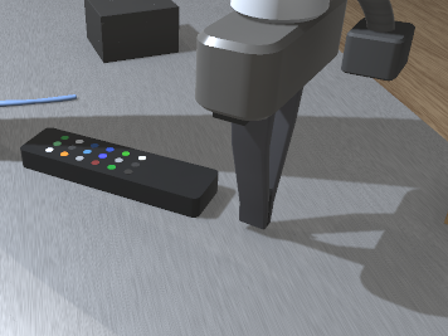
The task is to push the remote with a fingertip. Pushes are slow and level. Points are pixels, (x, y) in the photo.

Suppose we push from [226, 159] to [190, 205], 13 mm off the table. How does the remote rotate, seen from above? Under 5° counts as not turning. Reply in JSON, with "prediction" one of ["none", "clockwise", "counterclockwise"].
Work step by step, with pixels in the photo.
In the photo, it goes mostly down.
The center of mass is at [115, 168].
The push's line passes right of the center of mass.
Pushing down, right of the center of mass, turns it clockwise.
Answer: {"prediction": "clockwise"}
